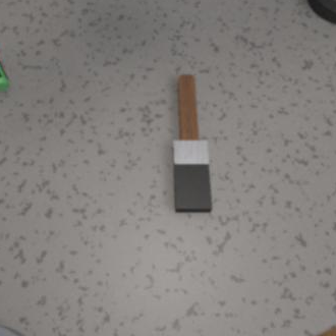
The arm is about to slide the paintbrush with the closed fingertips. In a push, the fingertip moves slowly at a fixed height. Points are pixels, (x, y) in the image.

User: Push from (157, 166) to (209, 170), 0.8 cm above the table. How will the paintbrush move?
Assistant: It slides, and turns counterclockwise by about 30° (seen from above).

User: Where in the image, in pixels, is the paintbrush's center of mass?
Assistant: (189, 146)

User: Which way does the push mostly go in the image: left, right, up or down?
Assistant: right
